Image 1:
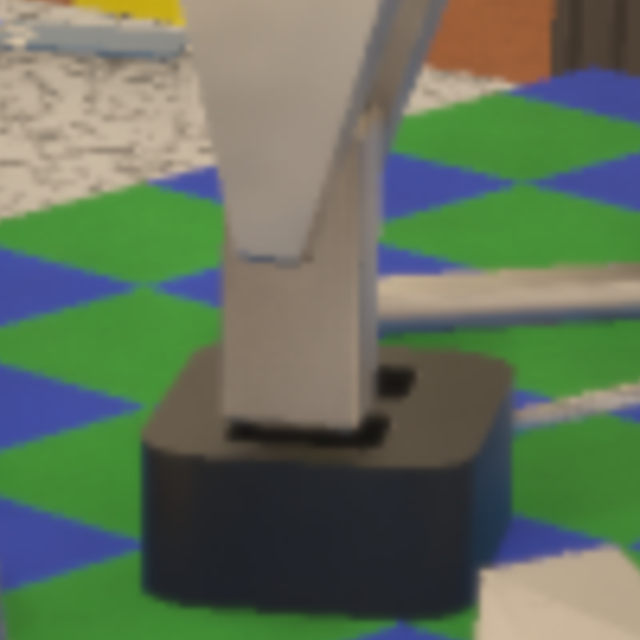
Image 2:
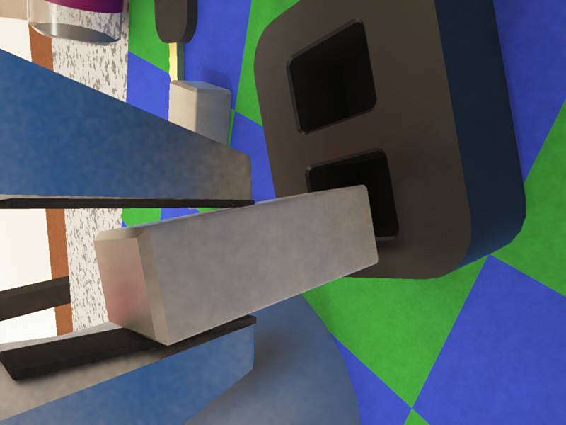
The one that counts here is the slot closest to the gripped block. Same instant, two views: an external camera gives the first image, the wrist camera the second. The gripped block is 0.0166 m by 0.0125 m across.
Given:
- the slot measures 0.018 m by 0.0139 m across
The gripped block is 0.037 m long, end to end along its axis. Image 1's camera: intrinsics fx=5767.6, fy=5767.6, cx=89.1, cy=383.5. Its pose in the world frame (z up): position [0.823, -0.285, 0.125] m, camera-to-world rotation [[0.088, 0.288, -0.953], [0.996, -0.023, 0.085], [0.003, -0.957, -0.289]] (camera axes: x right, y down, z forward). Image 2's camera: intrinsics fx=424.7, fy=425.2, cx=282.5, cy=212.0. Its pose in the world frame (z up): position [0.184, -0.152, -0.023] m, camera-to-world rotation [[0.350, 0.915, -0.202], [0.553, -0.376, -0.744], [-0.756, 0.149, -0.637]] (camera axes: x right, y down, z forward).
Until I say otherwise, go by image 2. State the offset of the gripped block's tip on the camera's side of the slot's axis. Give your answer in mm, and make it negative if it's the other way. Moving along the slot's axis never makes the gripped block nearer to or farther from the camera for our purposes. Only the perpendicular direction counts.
-1.0
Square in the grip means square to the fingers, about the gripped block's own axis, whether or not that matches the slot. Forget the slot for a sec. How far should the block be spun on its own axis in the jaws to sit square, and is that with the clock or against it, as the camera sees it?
4 degrees with the clock
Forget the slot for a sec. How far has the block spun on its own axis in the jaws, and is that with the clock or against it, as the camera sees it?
4 degrees against the clock
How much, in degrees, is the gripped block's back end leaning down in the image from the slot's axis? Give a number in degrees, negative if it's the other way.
1
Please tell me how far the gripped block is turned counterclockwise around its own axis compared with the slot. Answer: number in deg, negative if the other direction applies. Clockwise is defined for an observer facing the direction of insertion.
-2
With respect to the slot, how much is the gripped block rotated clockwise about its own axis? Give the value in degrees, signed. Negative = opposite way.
2
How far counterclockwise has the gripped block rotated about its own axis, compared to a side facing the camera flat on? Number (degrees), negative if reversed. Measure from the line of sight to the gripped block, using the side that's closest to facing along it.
-9
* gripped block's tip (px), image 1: (297, 413)
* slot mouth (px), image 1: (309, 427)
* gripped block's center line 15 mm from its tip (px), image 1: (300, 291)
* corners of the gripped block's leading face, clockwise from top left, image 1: (245, 395), (367, 404), (350, 431), (227, 421)
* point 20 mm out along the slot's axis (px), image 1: (311, 265)
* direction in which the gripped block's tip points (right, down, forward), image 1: [-0.01, 0.95, 0.30]
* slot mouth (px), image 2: (347, 199)
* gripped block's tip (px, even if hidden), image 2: (337, 225)
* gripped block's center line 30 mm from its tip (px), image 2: (176, 269)
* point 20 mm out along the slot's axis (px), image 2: (255, 217)
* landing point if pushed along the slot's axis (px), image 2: (348, 222)
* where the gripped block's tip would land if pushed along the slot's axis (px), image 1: (297, 436)
